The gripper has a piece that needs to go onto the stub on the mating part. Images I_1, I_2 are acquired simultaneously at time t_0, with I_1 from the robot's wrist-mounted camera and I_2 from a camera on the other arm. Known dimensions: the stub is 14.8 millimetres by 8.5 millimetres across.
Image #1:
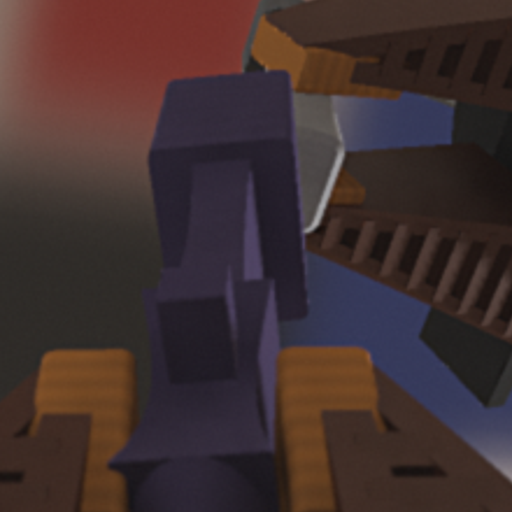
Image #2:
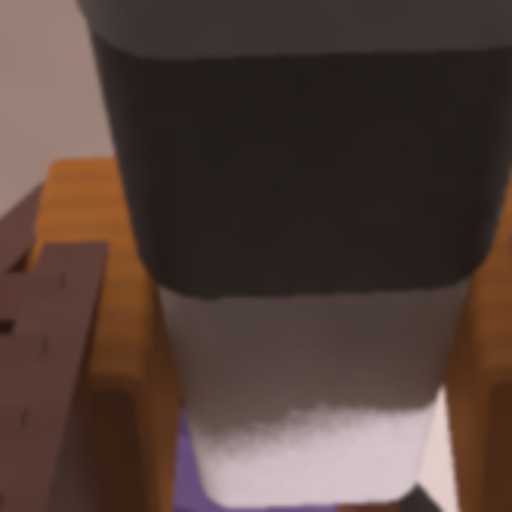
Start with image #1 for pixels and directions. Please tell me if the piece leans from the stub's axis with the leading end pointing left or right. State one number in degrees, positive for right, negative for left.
2
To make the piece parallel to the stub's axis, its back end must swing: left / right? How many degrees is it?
Right, 2 degrees
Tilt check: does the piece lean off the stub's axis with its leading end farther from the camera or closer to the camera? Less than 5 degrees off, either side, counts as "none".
none
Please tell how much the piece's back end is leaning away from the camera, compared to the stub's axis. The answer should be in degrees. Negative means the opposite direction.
-1
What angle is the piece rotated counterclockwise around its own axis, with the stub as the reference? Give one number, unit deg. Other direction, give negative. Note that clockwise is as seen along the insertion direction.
22
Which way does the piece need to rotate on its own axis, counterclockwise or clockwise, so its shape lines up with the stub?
Clockwise
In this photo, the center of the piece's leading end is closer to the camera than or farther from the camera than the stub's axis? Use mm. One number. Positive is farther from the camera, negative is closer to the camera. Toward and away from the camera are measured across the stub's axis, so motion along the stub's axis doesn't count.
-9
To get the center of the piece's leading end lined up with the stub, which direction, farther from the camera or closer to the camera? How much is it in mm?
Farther, 9 mm
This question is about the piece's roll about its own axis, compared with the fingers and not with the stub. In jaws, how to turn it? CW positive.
+7°
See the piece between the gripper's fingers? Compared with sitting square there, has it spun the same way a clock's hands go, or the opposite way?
It has spun the opposite way to a clock's hands, by 7°.
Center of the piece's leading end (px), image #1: (237, 154)
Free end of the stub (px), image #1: (301, 184)
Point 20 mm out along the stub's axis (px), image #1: (312, 257)
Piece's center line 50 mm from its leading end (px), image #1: (219, 394)
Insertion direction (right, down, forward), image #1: [-0.05, -0.63, 0.77]
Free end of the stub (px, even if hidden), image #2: (308, 448)
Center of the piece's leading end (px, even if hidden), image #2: (229, 358)
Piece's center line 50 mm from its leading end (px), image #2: (249, 507)
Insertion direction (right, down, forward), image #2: [0.06, -0.38, -0.92]
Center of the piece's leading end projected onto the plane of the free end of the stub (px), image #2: (224, 310)
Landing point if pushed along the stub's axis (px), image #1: (235, 126)
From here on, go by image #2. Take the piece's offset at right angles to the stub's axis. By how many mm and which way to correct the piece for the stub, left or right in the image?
5 mm right
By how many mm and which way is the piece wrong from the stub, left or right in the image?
5 mm left
